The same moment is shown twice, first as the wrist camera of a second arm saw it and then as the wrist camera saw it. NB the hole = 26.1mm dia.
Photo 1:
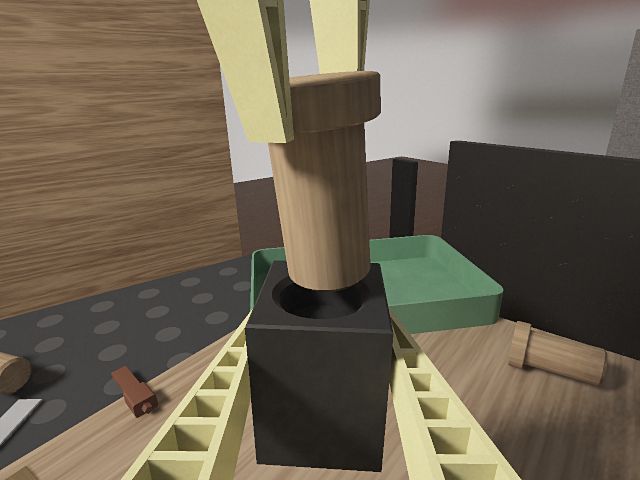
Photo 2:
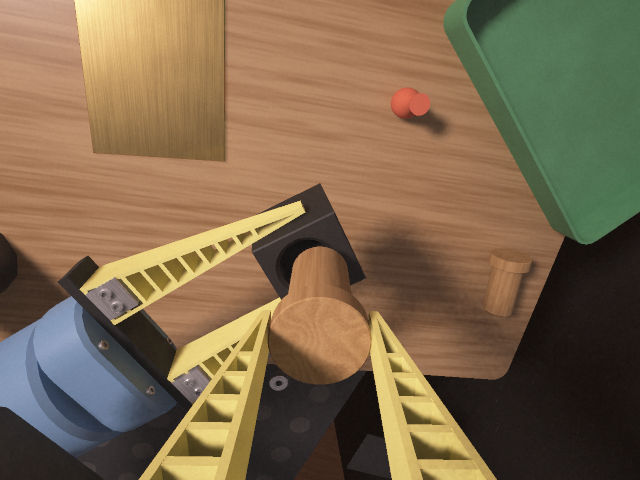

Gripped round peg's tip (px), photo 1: [329, 272]
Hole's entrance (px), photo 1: [321, 291]
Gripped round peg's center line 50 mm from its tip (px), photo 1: [312, 104]
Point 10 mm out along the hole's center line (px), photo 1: [321, 262]
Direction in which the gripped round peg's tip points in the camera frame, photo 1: [0.10, 0.88, 0.46]
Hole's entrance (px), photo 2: [307, 266]
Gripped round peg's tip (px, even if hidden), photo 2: [320, 270]
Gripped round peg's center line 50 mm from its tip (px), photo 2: [319, 333]
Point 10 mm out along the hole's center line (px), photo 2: [309, 276]
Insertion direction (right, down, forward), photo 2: [-0.12, -0.39, 0.91]
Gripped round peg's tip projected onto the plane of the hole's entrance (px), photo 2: [318, 266]
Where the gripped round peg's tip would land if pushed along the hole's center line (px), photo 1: [329, 284]
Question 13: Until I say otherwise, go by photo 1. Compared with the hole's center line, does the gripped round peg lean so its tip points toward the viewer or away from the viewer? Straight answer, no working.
Away
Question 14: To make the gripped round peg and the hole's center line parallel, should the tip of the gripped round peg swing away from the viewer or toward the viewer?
Toward
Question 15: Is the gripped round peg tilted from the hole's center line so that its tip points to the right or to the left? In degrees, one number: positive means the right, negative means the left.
5.5
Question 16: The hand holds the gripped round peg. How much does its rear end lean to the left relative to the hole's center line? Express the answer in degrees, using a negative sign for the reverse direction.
5.5
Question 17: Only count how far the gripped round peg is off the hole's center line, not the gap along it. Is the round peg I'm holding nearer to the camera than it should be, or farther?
It's farther than it should be.
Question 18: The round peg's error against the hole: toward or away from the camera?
Away
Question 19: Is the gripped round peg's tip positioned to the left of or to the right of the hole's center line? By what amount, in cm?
Right, 0.26 cm
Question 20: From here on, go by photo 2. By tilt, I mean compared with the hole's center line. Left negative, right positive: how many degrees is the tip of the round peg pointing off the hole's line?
6.7°
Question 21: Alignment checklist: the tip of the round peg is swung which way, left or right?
right
